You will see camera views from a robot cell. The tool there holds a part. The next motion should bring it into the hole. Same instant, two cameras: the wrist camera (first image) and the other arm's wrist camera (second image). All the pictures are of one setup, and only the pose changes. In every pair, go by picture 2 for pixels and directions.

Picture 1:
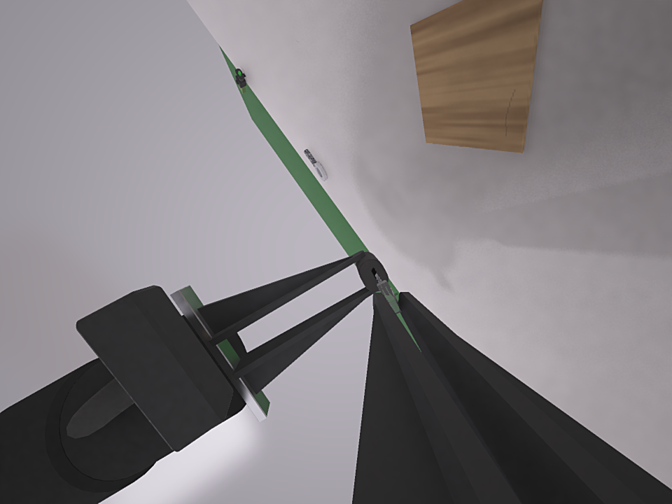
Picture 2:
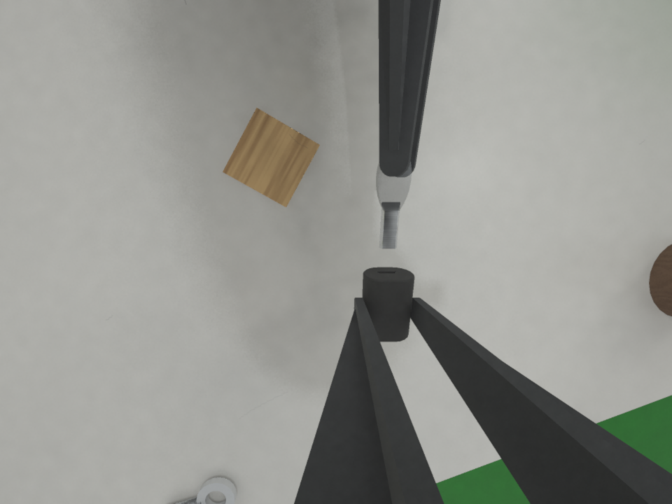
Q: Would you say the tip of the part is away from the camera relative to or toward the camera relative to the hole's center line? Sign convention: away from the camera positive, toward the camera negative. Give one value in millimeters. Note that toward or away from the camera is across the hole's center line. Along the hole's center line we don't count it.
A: 0.0
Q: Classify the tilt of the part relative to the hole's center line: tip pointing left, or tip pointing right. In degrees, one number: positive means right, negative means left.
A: 0
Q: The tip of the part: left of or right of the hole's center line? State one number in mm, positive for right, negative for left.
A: 0.1
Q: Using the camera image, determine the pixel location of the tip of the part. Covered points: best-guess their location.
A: (388, 248)
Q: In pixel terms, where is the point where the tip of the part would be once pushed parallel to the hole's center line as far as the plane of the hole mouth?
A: (386, 272)

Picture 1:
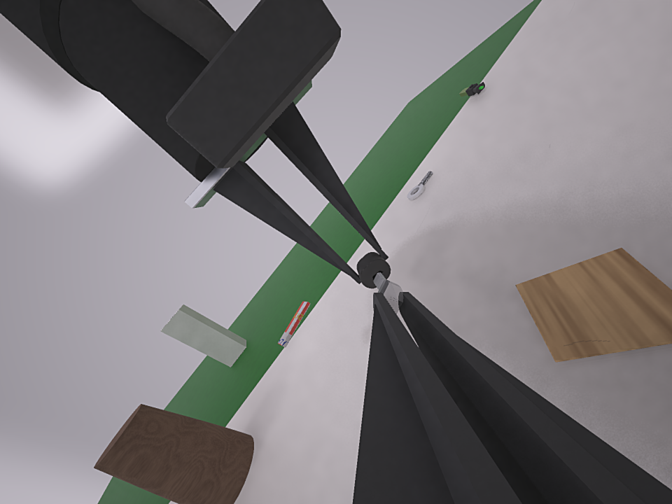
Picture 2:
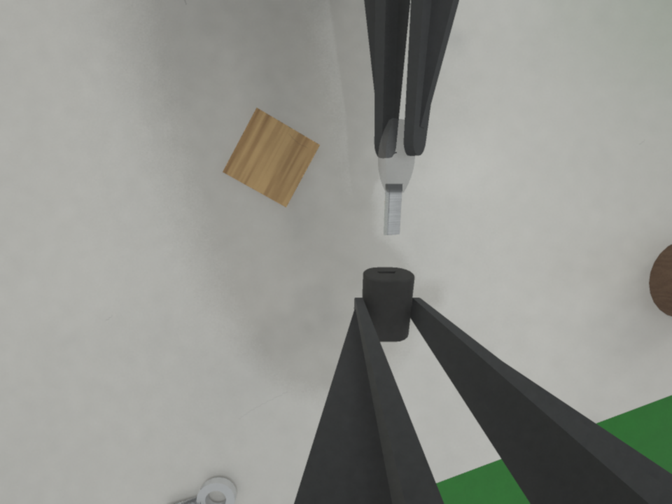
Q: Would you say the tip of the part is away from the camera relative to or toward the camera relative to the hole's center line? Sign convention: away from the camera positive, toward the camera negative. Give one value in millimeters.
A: -4.5
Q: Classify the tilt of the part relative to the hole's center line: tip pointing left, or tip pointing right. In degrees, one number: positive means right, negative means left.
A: 1
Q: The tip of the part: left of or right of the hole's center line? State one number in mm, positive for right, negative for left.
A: 1.3
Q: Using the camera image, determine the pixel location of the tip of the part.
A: (392, 234)
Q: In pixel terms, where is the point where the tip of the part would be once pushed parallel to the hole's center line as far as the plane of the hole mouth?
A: (389, 276)
